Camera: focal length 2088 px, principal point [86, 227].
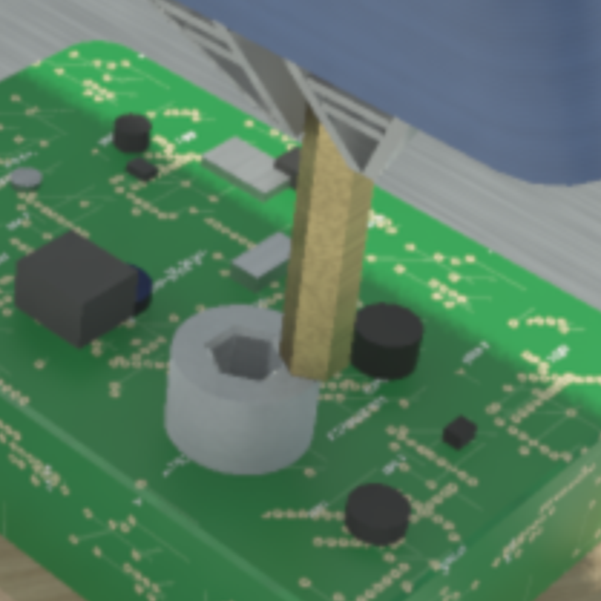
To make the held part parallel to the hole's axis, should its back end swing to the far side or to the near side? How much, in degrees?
1° to the far side
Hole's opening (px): [247, 353]
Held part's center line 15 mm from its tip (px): [327, 243]
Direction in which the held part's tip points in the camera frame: [-0.03, 0.79, 0.61]
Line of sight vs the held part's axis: 49°
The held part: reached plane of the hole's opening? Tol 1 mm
Yes
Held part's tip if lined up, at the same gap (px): [247, 351]
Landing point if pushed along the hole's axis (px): [312, 364]
